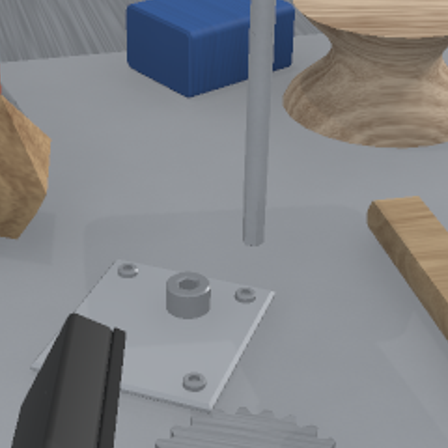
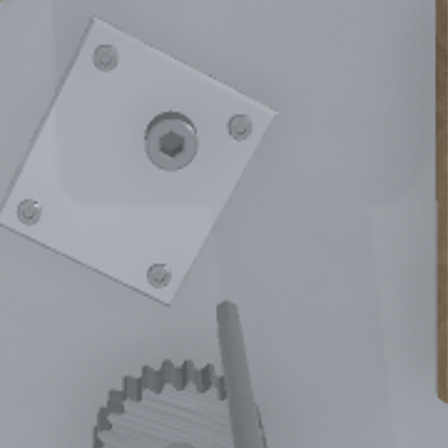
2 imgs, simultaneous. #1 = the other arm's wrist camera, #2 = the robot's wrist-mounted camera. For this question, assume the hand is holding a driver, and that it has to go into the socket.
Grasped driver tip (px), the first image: (252, 241)
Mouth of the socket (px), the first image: (188, 283)
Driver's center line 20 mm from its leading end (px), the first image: (257, 148)
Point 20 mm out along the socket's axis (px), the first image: (188, 203)
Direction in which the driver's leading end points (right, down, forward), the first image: [-0.01, 0.86, 0.52]
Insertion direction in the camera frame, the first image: [-0.01, 0.86, 0.51]
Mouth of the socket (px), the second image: (171, 145)
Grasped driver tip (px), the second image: (226, 310)
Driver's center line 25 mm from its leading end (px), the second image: (235, 365)
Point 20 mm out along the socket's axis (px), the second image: (174, 175)
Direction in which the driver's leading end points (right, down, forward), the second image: [0.00, -0.46, 0.89]
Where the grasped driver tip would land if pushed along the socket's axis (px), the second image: (219, 265)
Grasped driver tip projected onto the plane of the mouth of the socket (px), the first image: (248, 344)
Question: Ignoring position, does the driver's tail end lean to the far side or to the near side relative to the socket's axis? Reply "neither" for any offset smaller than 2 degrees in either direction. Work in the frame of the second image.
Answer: neither
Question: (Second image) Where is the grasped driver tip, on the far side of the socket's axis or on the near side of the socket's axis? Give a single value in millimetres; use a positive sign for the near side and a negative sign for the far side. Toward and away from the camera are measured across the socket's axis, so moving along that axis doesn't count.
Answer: -24.8
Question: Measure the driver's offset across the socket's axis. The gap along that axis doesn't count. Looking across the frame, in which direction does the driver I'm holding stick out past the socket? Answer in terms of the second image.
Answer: To the right.
